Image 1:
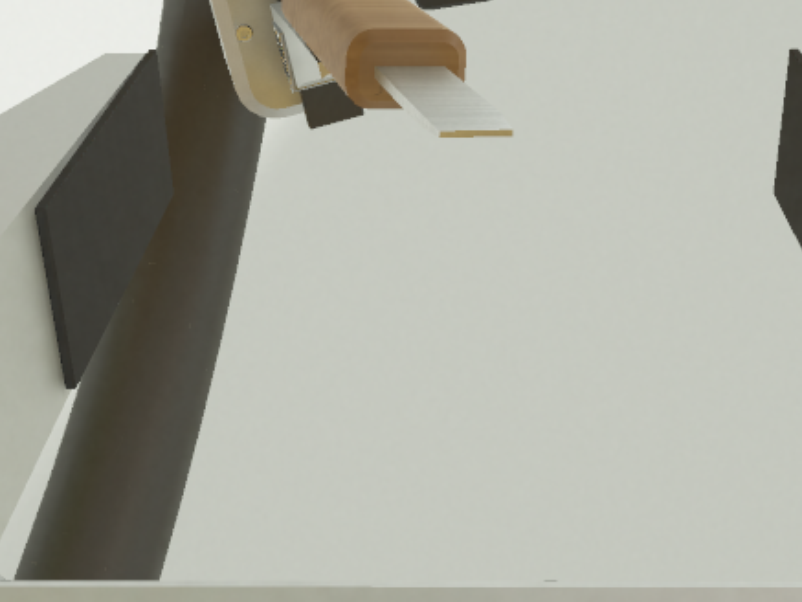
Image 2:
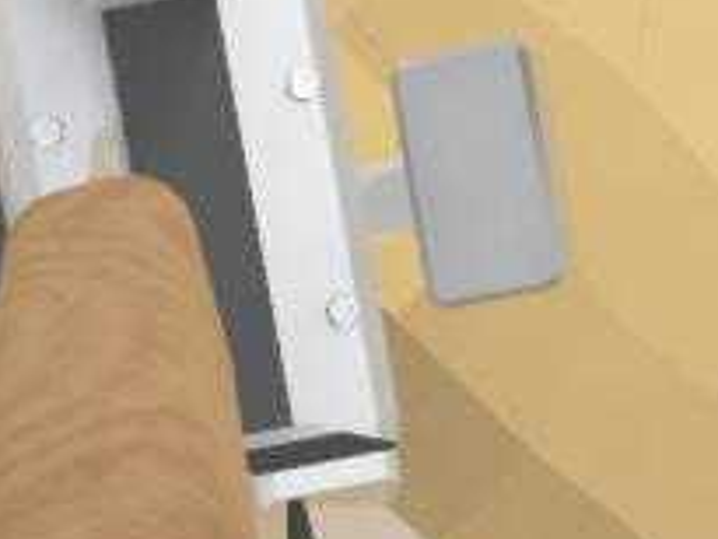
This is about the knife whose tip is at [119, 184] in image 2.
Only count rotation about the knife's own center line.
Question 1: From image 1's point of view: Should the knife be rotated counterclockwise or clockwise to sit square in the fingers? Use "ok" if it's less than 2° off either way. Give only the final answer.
counterclockwise
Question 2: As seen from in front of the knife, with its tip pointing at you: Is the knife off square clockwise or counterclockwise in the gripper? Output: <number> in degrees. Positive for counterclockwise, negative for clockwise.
-15
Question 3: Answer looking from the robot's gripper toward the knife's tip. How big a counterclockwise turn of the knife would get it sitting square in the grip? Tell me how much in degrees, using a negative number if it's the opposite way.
-15
